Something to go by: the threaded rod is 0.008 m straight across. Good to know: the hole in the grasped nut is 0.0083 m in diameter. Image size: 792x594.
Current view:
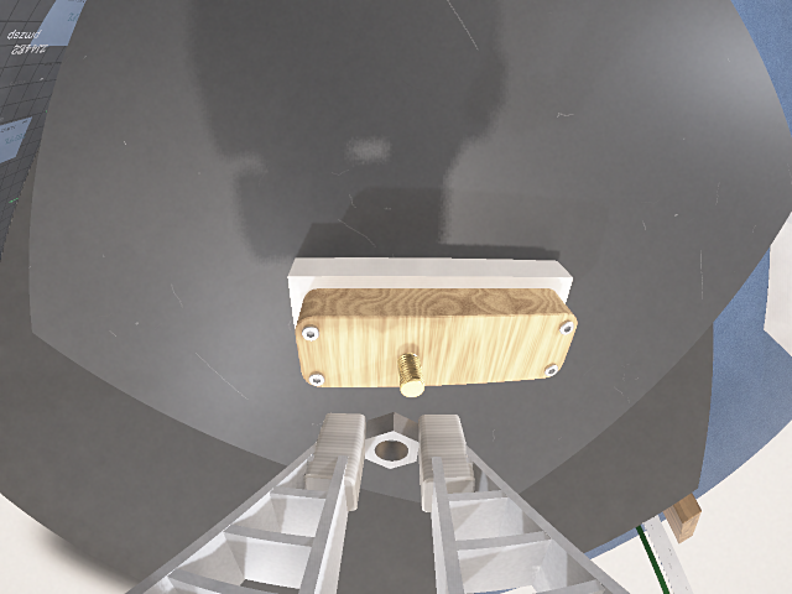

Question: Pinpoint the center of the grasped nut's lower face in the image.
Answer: (392, 431)
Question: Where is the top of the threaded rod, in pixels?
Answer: (412, 389)
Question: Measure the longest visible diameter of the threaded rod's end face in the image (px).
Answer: 24
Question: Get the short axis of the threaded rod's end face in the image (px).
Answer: 16
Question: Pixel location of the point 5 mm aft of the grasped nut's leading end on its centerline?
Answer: (391, 445)
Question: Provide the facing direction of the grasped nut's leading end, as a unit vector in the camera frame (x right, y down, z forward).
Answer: [0.00, -0.42, 0.91]
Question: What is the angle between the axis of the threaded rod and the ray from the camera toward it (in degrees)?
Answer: 47
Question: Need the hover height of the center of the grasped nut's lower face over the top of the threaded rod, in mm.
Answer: 22.3
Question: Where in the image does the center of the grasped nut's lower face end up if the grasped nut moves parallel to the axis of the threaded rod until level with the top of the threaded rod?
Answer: (387, 372)
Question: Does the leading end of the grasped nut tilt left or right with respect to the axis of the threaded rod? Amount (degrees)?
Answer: 4° right
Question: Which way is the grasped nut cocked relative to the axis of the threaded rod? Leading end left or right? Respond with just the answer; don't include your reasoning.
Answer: Right
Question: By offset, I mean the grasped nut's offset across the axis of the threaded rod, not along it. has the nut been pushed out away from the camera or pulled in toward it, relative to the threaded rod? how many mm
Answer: pulled in toward the camera, 8.5 mm
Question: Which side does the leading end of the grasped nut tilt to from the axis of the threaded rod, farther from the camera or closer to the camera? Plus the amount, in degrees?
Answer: 6° farther
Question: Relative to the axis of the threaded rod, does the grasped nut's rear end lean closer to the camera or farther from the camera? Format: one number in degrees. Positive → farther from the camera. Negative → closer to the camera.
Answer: -6
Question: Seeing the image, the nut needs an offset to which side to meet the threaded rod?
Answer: The right
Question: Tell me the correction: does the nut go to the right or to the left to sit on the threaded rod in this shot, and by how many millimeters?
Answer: To the right, 7.0 millimeters
